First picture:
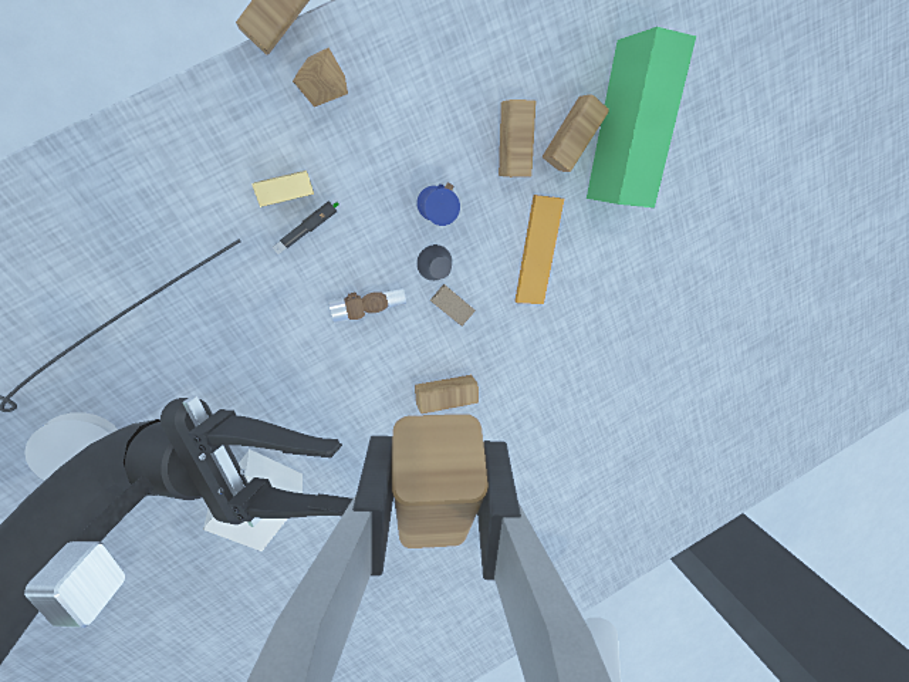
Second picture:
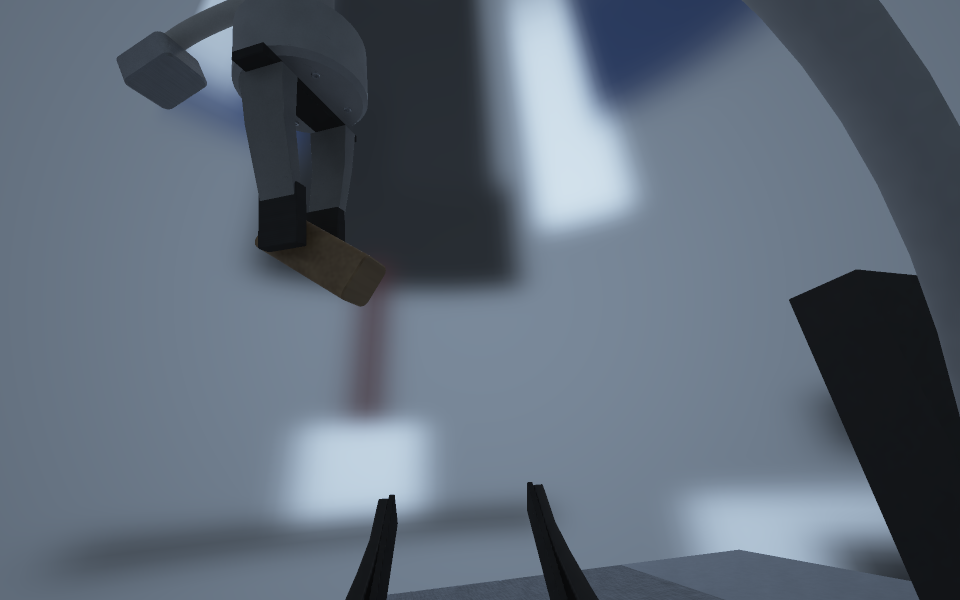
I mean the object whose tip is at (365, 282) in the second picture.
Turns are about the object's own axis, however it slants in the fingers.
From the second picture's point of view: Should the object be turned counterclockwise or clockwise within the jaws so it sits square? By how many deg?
counterclockwise, 5.2°
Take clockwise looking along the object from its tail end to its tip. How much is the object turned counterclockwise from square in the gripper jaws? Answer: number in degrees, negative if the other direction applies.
5.2
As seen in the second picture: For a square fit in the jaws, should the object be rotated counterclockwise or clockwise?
counterclockwise
